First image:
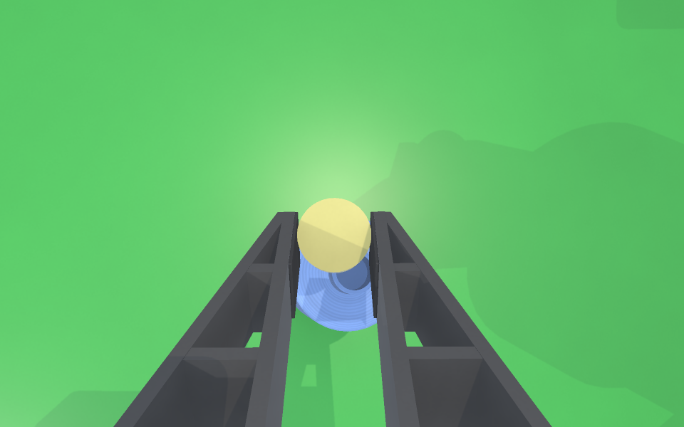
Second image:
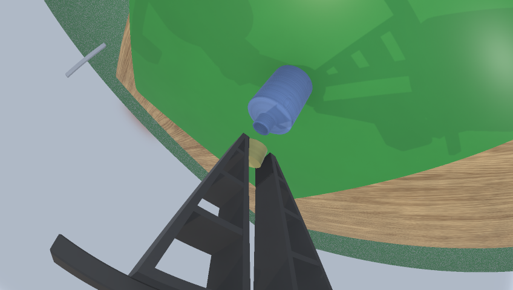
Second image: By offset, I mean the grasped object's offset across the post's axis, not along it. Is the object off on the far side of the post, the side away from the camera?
Yes

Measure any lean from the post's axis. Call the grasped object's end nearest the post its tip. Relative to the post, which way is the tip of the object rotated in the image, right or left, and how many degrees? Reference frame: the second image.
Left, 7 degrees

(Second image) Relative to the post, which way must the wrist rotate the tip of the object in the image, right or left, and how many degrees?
Right, 7 degrees

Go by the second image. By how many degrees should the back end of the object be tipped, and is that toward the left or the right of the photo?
7°, toward the left.
